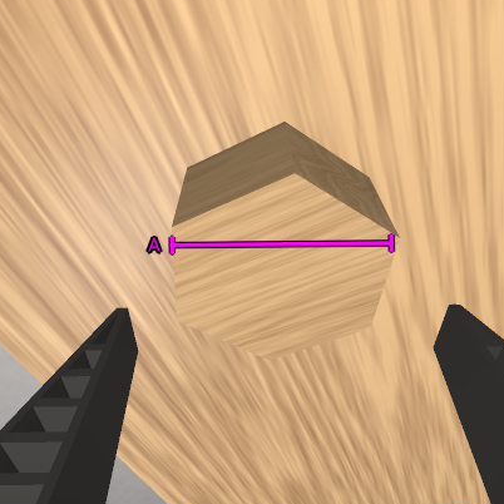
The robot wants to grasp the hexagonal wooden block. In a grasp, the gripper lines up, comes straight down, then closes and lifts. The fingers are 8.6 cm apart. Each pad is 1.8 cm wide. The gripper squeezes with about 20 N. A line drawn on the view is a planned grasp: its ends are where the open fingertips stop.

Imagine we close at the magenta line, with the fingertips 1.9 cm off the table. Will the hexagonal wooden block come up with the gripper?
Yes
